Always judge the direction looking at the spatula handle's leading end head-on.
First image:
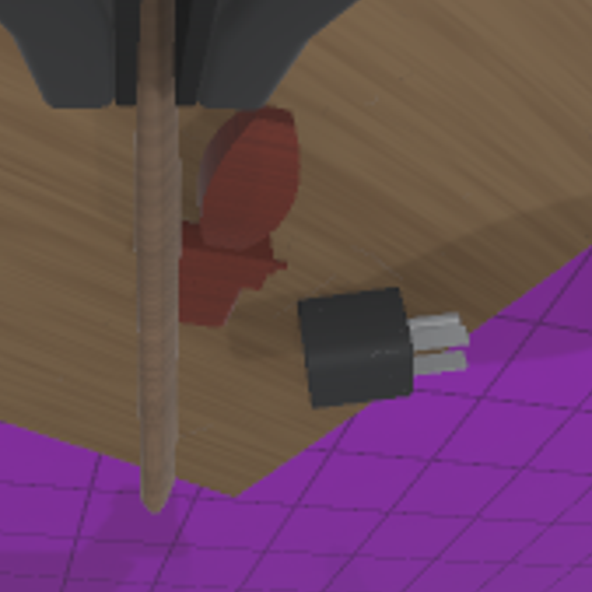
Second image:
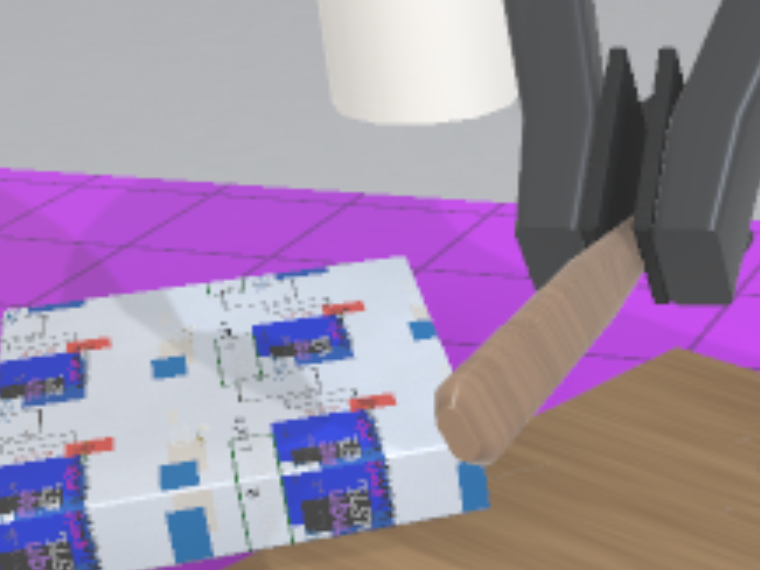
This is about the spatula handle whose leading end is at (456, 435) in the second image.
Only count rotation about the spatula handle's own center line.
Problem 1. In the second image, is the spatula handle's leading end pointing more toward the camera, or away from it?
toward

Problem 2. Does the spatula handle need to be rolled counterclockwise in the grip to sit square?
no
